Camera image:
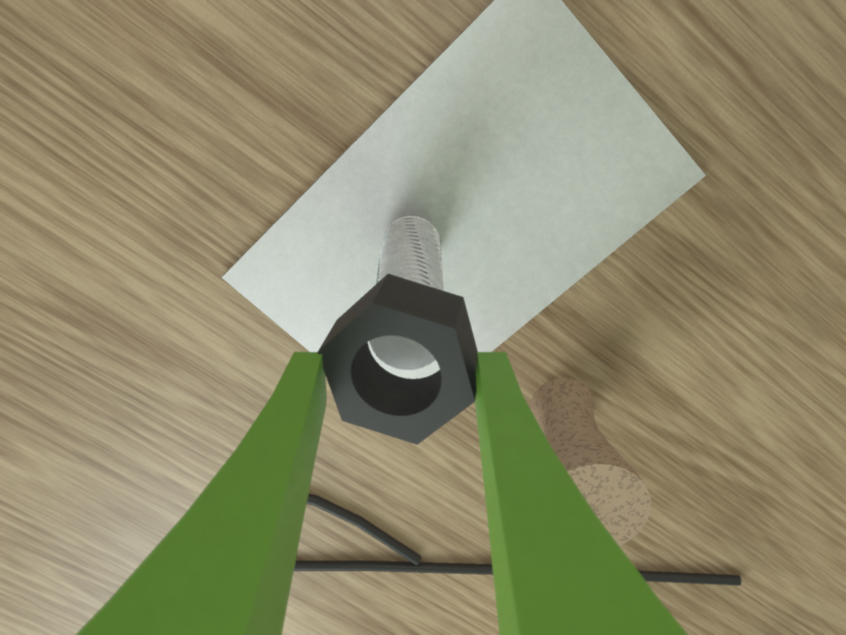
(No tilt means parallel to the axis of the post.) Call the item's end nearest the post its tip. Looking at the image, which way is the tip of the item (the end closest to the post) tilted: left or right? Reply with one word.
right
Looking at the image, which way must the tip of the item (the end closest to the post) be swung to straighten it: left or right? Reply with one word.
left
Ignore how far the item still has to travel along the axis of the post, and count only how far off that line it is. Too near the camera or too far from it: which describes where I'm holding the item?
Too near the camera.
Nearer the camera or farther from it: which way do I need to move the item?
Farther from it.
